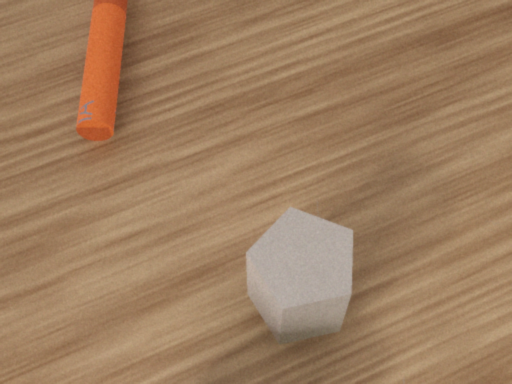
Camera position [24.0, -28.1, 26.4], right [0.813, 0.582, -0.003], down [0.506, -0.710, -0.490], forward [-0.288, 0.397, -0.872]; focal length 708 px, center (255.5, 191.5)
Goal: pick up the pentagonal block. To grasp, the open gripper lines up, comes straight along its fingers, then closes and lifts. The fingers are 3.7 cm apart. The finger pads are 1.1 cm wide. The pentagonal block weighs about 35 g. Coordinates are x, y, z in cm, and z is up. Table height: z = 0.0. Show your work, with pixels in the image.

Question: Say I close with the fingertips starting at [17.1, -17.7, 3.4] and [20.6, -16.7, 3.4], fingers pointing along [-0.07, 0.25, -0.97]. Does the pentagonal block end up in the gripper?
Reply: Open fingertips: [268, 201] and [365, 232]
Their height above the table: 3.4 cm
Way in: clear.
The fingers overlap it by 0.7 cm from their tips.
Width at the pads: 2.5 cm
Once gripped, the pads press on it about 20° from head-on.
Weight: about 35 g
Center of mass: [301, 279]
The pads can hold that.
Answer: Yes.
